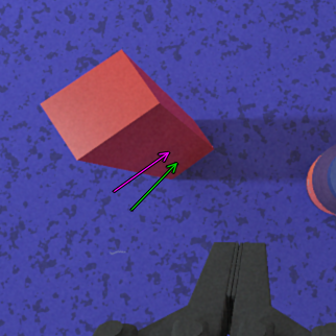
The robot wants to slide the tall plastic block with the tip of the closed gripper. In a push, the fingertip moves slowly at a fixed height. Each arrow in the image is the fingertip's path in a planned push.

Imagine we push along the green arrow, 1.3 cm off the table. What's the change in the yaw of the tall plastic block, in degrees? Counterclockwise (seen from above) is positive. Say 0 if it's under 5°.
26
